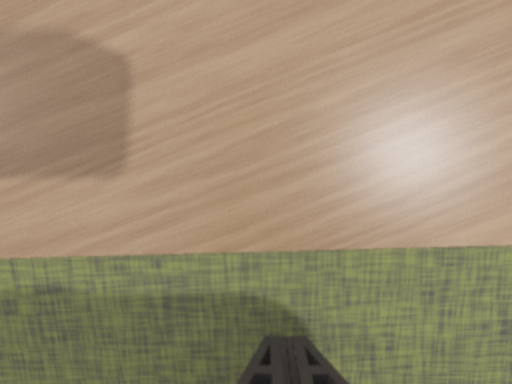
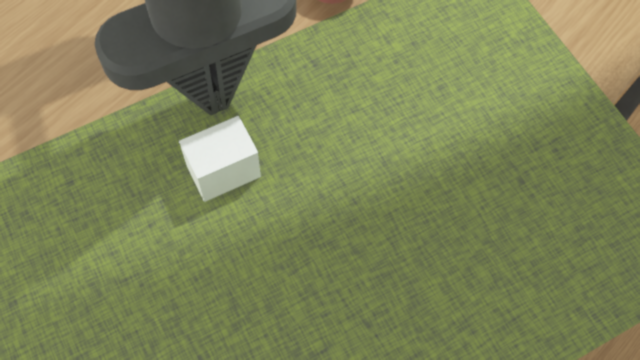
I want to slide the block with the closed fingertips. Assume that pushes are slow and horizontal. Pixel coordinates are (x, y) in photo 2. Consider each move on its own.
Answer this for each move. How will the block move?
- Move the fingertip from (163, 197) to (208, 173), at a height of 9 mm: It slides along with almost no turn.
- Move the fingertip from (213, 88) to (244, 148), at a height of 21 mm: It slides, and turns clockwise by about 35° (seen from above).
